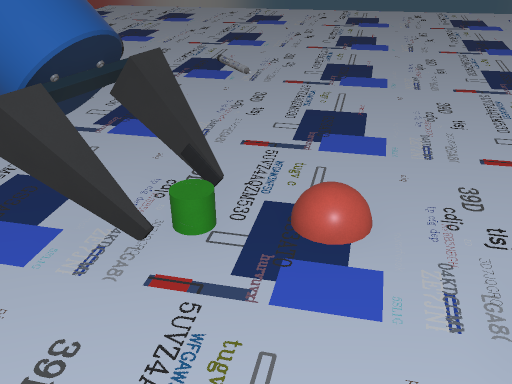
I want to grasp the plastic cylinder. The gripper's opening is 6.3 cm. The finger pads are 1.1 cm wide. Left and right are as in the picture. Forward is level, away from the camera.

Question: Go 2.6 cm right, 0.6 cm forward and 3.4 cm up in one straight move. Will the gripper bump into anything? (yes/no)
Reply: no
